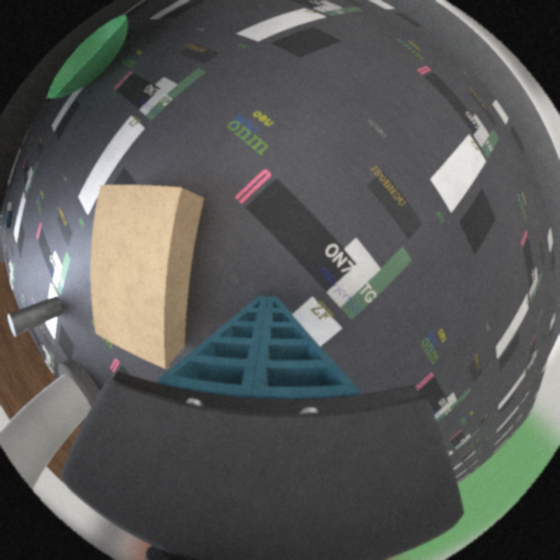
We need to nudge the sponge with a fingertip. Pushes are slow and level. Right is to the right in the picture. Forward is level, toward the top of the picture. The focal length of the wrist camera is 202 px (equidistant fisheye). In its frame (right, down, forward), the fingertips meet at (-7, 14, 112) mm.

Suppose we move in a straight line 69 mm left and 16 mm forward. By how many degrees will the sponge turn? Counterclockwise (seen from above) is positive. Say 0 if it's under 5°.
0
